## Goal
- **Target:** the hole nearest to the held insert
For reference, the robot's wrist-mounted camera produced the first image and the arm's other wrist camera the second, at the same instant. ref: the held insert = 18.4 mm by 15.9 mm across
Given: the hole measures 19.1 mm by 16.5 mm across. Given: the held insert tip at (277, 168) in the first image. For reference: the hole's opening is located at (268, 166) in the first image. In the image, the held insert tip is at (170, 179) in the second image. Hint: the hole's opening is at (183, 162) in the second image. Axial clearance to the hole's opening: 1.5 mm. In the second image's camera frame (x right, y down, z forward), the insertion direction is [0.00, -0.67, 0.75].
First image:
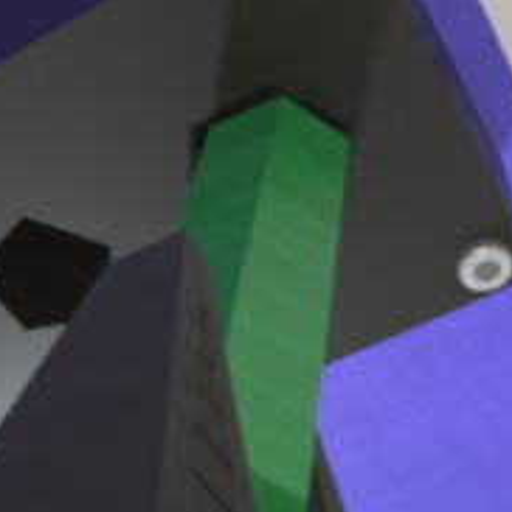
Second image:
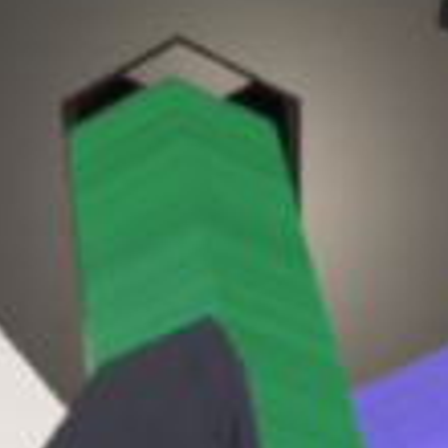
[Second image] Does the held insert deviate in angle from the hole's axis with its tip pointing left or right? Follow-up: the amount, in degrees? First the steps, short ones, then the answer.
Tip at (170, 179)
10 mm back along its center line: (184, 253)
If it were straight, that would be at (165, 248)
The difference has a component of 19.5 px right
At about 13.49 px/mm, that's 19.5 / 13.49 = 1.4 mm
Its back end leans asin(1.4 / 10) = 8° that way, so its tip points left
Answer: left, 8°
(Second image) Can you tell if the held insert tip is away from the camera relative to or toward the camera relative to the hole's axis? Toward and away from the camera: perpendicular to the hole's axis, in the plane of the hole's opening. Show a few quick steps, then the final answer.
The second image: tip at (170, 179), hole at (183, 162)
The first image: tip at (277, 168), hole at (268, 166)
Let g be the gap along the axis, d the offset away from the second image's camera, and s the offset to the right in the second image
s ≈ -0.9 mm
In the second image it looks 1.4 mm out along the axis: 0.49 g + 0.87 d + 0.01 s = 1.4
In the first image it looks 0.3 mm out along the axis: 0.52 g - 0.84 d - 0.15 s = 0.3
Solving: g = 1.5 mm, d = 0.8 mm
Answer: away
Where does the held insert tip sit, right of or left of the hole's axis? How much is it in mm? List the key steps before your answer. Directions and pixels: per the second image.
Tip at (170, 179), hole at (183, 162)
Gap along the axis ≈ 1.5 mm
Pushed straight in, it lands at (171, 169)
Its miss has a component of 11.4 px left
Scale that way ≈ 12.67 px/mm
Offset = 11.4 / 12.67 = 0.9 mm
Answer: left, 0.9 mm
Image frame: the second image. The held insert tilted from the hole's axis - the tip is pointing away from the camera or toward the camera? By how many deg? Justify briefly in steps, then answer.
If it were straight, the held insert would be seen about 30° from end-on
It's seen about 33° from end-on
Its back end leans 33 - 30 = 3° away from the camera, so its tip points toward the camera
Answer: toward, 3°
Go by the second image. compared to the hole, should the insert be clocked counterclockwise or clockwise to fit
counterclockwise
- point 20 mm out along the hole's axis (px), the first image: (274, 266)
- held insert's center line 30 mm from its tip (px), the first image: (245, 316)
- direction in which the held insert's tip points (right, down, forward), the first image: [0.14, -0.62, 0.77]
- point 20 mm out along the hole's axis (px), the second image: (174, 305)
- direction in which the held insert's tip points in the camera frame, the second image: [-0.14, -0.70, 0.70]
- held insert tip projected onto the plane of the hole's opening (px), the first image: (276, 161)
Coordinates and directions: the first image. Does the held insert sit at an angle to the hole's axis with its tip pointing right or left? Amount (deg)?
right, 8°
